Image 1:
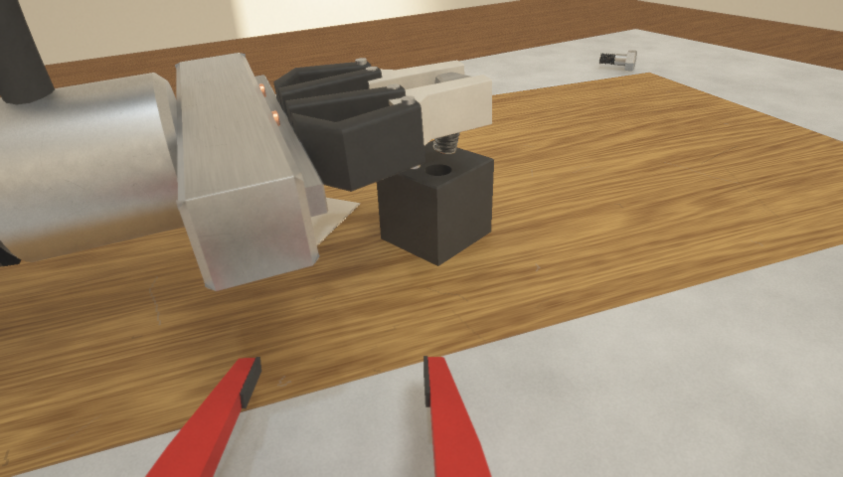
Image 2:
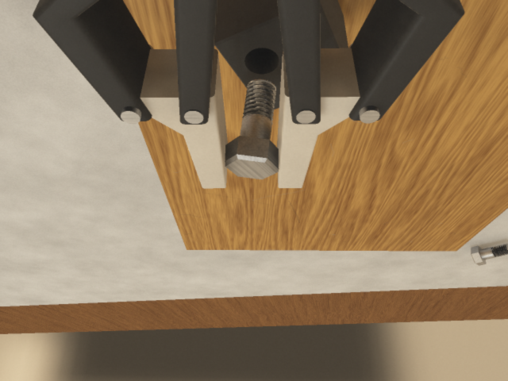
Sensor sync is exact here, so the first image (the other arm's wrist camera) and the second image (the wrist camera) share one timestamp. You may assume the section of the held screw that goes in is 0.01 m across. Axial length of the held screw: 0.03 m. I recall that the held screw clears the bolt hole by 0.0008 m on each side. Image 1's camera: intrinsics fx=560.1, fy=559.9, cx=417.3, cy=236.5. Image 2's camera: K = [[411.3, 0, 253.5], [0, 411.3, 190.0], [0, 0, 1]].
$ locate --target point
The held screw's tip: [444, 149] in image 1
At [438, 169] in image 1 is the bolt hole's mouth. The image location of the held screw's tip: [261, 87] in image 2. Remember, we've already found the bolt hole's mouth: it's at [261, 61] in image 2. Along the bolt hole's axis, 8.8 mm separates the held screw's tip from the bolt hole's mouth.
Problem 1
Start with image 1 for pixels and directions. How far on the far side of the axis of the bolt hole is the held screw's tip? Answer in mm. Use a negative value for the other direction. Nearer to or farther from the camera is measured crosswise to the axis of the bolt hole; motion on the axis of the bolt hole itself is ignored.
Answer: 1.1
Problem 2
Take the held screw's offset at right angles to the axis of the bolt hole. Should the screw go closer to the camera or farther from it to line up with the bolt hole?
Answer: Closer
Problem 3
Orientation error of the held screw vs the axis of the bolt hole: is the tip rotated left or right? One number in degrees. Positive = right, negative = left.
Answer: -11.1
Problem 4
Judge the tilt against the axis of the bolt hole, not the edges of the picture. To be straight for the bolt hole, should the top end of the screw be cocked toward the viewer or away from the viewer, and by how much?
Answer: Away from the viewer, 2.9°
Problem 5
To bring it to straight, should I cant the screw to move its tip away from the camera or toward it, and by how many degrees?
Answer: Tip toward the camera, 2.9°
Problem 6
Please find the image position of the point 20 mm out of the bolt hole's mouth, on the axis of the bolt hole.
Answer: [437, 124]
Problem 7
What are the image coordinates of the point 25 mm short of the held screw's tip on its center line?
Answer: [456, 91]
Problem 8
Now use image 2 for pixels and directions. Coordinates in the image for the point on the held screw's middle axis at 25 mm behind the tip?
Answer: [252, 155]
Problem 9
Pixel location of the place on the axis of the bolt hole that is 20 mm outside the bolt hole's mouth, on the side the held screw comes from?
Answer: [262, 107]
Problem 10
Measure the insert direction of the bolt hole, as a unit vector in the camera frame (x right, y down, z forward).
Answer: [0.00, -0.87, 0.49]
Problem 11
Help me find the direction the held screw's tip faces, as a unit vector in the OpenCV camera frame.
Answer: [0.12, -0.93, 0.34]
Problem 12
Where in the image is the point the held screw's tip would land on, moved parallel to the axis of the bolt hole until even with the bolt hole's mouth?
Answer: [261, 67]
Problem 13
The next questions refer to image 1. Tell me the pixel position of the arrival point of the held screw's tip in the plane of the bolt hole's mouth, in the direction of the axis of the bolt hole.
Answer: [444, 168]
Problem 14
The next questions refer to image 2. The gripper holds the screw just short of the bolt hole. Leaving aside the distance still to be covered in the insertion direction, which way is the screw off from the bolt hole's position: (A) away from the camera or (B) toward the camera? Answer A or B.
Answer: A
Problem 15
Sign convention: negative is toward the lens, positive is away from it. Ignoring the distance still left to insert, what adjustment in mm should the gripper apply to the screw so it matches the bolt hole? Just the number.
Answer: -2.9
